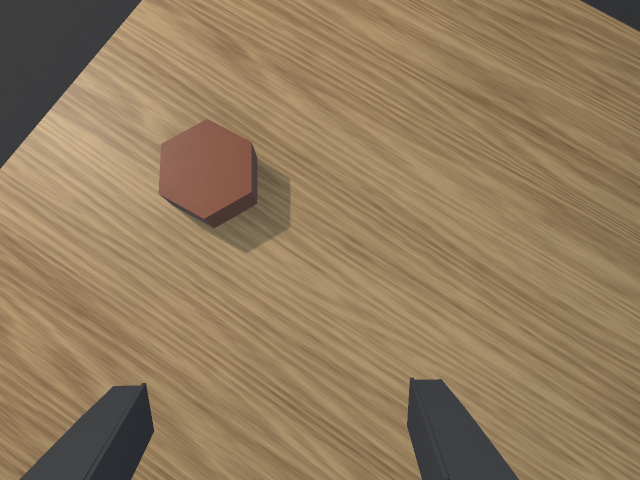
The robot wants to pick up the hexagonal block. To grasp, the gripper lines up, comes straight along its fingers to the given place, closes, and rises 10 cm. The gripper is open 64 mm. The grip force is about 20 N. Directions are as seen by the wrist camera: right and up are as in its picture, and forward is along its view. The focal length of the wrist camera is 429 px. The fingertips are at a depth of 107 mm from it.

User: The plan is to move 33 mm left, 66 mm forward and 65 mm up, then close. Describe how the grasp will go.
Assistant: It's held firmly, and lifts cleanly.

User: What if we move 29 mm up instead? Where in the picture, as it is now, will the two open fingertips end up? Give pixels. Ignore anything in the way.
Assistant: [151, 290] and [409, 285]

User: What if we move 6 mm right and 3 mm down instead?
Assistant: [174, 420] and [431, 415]

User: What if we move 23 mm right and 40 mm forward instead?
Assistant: [264, 360] and [450, 356]

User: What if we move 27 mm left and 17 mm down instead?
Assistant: [39, 476] and [297, 470]

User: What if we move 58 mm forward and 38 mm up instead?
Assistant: [210, 249] and [377, 246]
